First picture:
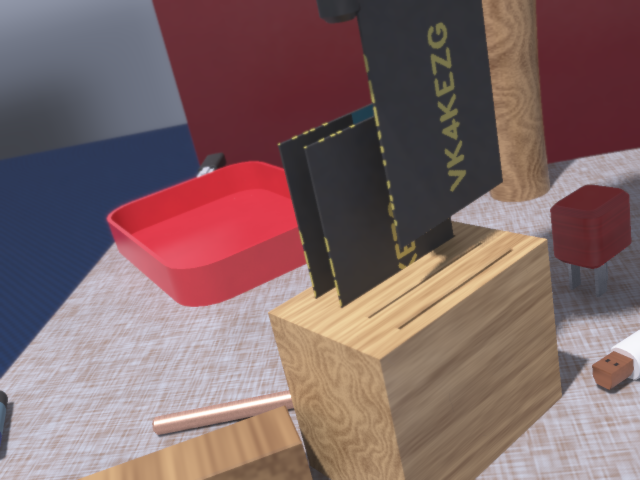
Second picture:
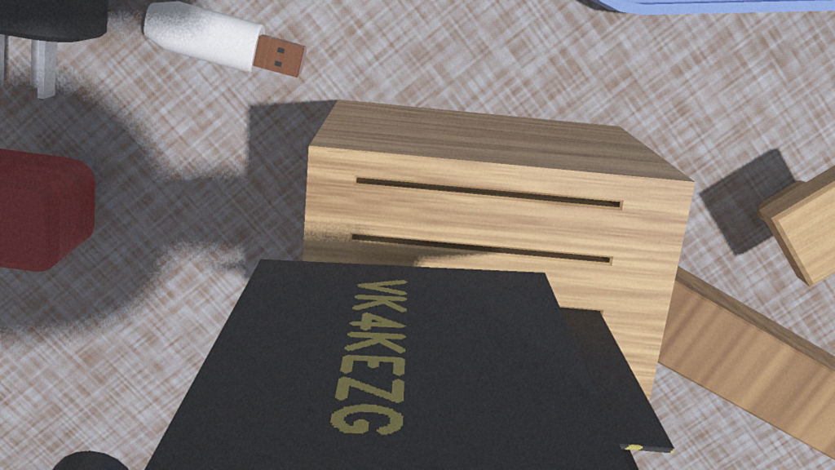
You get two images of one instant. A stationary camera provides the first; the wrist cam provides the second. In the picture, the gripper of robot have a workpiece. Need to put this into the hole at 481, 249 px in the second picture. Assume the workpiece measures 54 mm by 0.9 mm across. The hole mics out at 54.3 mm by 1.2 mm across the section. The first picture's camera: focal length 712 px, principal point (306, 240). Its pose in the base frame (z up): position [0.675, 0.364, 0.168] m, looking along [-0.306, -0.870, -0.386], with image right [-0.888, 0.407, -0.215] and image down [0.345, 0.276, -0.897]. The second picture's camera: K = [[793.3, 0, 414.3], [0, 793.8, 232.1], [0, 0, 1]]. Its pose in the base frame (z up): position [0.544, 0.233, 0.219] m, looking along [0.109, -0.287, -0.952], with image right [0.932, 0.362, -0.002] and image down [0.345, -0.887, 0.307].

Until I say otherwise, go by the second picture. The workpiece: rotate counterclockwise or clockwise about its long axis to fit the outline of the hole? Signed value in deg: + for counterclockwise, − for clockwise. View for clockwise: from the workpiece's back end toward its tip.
-3
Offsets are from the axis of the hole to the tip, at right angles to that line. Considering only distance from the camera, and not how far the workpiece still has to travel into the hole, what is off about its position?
It is too close to the camera
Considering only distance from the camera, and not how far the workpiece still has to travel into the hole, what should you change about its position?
Move it farther from the camera
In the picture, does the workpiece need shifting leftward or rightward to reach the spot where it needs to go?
It needs shifting rightward.
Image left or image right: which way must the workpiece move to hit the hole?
Image right
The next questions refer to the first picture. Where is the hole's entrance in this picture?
(428, 276)
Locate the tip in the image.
(454, 213)
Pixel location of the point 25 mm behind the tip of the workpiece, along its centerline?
(443, 138)
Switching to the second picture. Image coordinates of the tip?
(402, 267)
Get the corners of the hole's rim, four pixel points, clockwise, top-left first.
(356, 235), (605, 257), (604, 263), (356, 240)
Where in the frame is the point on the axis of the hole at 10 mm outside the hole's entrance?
(485, 265)
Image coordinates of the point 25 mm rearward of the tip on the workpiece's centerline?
(400, 322)
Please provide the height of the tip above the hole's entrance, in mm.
15.0
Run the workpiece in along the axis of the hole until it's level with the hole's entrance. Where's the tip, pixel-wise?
(404, 242)
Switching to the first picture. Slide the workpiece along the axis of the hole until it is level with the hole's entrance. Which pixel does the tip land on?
(460, 255)
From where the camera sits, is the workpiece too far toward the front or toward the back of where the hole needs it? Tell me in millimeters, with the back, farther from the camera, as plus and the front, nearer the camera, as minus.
+11.8 mm
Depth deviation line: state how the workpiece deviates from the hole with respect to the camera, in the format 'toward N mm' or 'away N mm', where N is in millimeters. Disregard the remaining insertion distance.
away 11.8 mm
